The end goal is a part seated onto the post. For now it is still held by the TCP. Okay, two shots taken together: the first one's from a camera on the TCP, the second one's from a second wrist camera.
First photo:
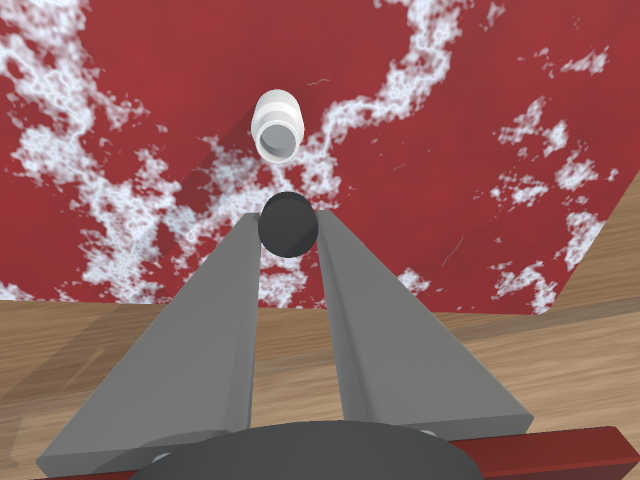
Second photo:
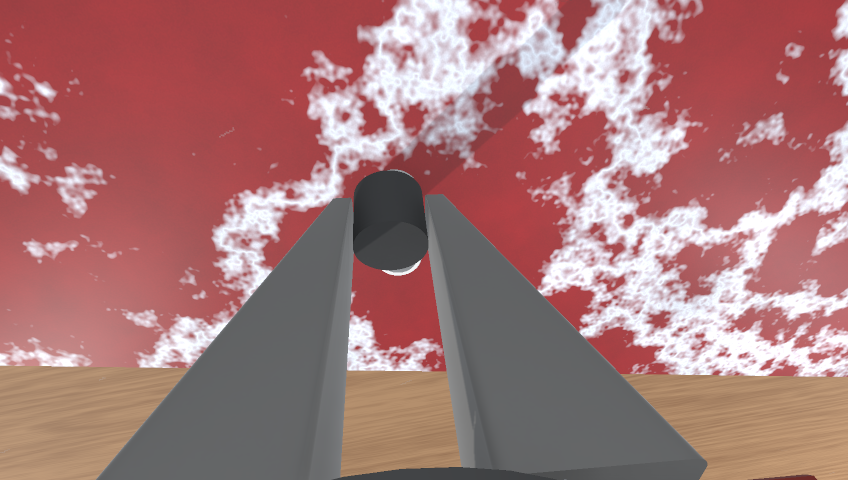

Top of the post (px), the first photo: (277, 143)
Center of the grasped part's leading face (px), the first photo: (288, 217)
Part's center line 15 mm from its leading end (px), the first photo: (288, 224)
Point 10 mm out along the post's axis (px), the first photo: (277, 150)
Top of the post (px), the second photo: (398, 257)
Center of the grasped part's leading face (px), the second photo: (388, 196)
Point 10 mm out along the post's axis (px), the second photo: (399, 272)
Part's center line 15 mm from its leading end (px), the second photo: (390, 228)
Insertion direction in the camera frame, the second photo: [-0.09, -0.53, 0.84]
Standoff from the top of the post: 8.1 mm
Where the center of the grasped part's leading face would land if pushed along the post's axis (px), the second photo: (387, 186)
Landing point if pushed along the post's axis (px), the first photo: (287, 209)
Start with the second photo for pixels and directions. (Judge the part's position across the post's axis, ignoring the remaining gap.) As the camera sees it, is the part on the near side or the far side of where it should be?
the near side
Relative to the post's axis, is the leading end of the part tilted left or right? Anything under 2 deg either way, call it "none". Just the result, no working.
none
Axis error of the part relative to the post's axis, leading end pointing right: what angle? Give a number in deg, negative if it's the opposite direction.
0
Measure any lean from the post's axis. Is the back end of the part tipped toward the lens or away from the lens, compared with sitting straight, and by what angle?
Away from the lens, 17°
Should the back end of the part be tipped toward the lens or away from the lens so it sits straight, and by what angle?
Toward the lens, 17°
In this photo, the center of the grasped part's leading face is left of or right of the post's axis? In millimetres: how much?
2.5 mm left
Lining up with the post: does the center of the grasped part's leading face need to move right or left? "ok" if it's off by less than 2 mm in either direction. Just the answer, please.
Right
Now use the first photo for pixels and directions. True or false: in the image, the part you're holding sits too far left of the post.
False
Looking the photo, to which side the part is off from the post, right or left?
Right
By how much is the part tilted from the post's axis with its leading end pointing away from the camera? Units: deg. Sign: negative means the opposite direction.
+17
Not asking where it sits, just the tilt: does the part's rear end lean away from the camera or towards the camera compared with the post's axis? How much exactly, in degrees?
17 deg towards
